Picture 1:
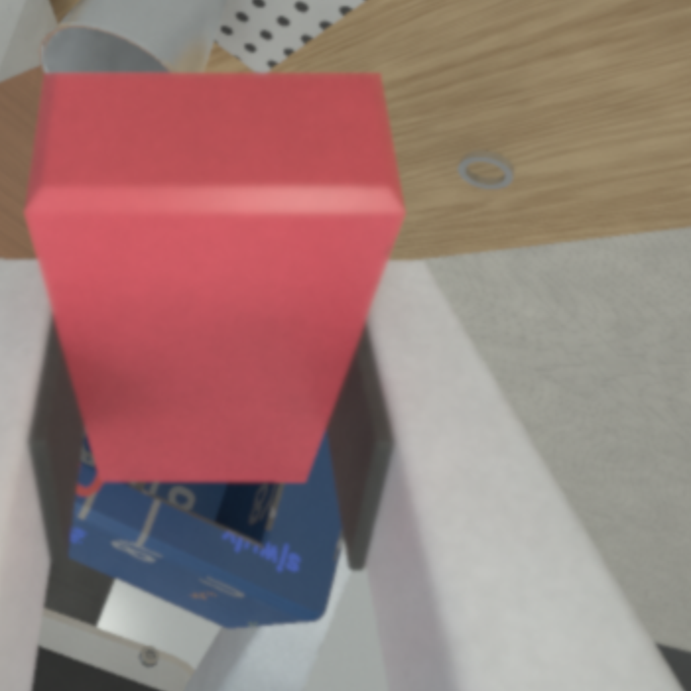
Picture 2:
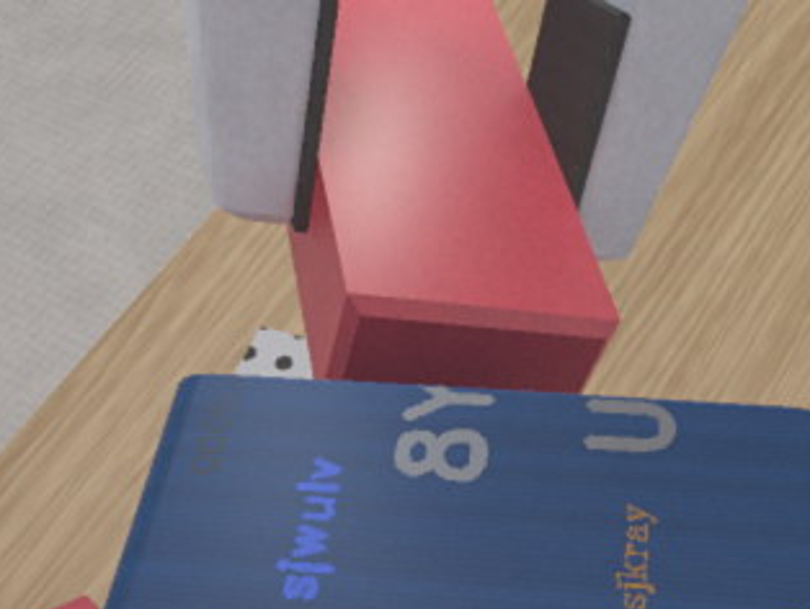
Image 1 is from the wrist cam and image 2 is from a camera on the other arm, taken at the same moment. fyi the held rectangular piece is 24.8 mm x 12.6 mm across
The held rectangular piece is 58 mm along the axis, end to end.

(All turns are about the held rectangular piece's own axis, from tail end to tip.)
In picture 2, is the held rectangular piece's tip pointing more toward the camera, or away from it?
Toward

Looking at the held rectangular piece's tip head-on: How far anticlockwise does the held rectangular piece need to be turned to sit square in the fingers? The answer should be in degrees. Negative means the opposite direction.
0

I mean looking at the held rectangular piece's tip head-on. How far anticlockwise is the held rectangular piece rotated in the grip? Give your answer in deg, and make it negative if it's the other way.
0
